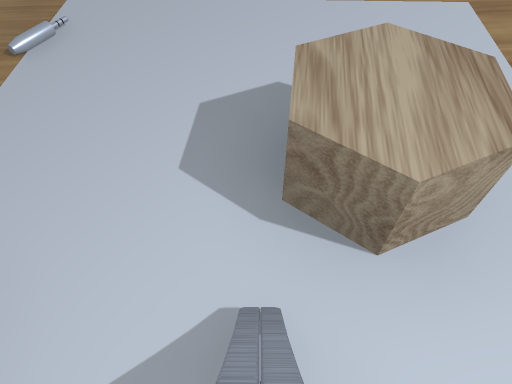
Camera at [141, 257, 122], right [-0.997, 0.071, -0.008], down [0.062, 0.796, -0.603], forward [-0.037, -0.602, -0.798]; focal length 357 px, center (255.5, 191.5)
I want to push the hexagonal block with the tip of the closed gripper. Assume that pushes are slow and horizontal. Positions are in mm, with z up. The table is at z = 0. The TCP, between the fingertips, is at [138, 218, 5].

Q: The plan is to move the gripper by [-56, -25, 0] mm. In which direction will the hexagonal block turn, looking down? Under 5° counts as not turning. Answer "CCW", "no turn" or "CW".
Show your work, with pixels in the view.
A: The push goes from [260, 313] to [403, 234].
In the view, it goes mostly right.
The center of mass is at [382, 132]. Projected to the push's height, it's at [371, 161].
The push's line passes below the center of mass.
Pushing right, below the center of mass, turns it counterclockwise.
Answer: CCW

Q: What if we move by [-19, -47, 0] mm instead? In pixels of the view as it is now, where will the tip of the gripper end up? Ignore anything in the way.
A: [297, 194]

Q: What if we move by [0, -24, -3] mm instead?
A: [254, 252]
